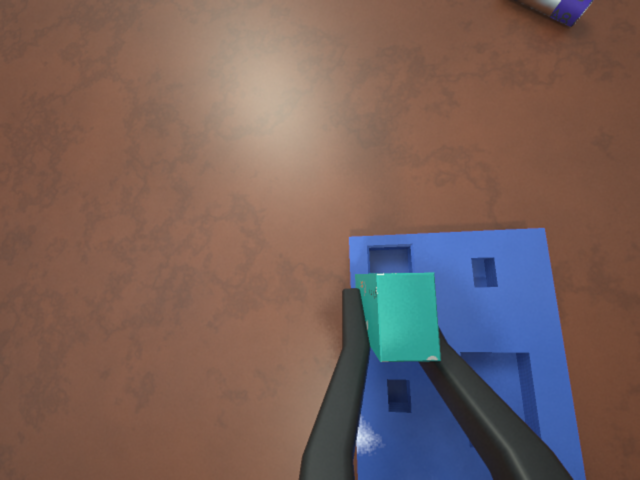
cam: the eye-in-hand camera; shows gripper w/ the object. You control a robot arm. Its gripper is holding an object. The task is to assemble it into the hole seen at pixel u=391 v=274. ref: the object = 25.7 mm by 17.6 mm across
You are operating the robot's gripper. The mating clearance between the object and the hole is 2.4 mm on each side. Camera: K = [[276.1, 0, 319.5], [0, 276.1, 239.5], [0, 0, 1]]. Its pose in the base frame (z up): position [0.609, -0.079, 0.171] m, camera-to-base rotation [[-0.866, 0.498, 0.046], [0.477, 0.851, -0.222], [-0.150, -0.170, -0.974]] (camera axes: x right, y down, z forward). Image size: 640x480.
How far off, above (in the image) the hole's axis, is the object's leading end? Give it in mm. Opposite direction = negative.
-12.7
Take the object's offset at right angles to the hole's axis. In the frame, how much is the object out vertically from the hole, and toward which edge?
12.7 mm, toward the bottom edge
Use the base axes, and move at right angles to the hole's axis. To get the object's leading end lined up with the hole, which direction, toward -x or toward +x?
-x
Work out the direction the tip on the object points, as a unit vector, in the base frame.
[0.10, -0.11, -0.99]
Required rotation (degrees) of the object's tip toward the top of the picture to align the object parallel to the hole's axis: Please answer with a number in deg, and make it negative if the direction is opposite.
-3
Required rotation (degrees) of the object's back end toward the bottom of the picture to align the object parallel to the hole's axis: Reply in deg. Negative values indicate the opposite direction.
-3
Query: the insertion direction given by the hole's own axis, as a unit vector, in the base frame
[0.00, 0.00, -1.00]
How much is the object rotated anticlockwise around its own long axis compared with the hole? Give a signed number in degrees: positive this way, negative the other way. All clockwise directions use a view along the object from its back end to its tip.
0
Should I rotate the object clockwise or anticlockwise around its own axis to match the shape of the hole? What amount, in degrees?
0°
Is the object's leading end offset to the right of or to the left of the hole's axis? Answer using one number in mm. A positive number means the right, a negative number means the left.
-10.4
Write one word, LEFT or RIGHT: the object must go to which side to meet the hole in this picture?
RIGHT
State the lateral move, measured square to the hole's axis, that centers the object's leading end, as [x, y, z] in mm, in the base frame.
[-15.2, -6.1, 0.0]
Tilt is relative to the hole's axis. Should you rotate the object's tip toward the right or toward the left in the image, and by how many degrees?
Toward the right, 8°
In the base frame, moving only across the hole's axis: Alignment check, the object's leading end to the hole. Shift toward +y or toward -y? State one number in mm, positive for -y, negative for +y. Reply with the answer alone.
6.1
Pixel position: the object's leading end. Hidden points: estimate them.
(373, 299)
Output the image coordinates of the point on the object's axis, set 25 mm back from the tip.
(383, 304)
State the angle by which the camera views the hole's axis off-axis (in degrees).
6
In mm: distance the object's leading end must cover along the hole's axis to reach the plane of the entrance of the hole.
Unclear when looking along the axis: probably 0 to 16 mm. A side view would settle it.
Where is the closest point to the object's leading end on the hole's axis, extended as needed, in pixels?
(393, 273)
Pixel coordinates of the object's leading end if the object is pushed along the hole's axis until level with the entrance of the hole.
(372, 298)
